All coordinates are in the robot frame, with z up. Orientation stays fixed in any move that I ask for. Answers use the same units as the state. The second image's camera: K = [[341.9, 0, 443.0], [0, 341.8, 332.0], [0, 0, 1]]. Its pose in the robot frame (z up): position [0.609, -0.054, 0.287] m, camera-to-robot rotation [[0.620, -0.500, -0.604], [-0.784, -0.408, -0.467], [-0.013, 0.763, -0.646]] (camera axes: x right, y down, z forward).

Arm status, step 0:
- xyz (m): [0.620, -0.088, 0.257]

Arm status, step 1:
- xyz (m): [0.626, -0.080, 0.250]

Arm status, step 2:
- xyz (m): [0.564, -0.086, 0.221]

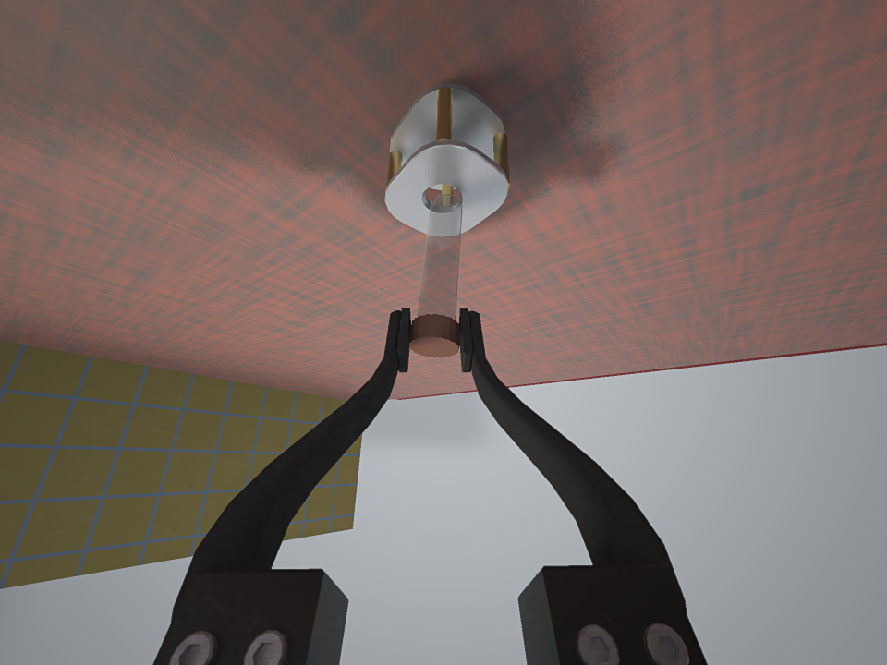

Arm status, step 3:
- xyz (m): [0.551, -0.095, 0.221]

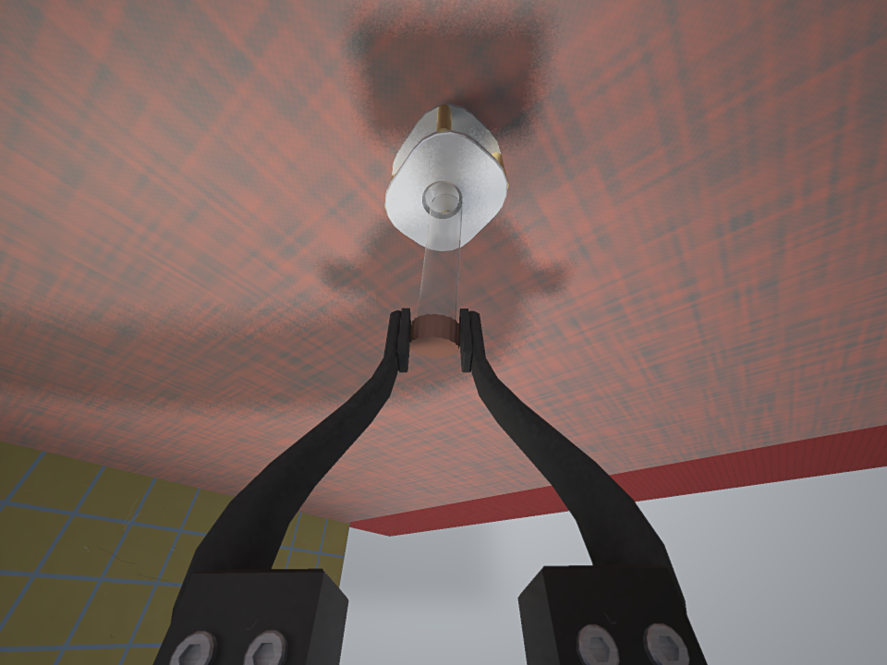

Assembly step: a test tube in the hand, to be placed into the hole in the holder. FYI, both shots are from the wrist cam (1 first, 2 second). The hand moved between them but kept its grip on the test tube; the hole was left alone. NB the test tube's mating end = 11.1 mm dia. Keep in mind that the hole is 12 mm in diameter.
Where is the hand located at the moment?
[0.551, -0.095, 0.221]
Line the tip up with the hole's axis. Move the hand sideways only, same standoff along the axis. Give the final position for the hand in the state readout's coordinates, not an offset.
[0.551, -0.093, 0.221]
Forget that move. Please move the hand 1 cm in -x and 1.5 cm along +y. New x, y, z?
[0.541, -0.080, 0.221]
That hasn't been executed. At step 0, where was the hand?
[0.620, -0.088, 0.257]
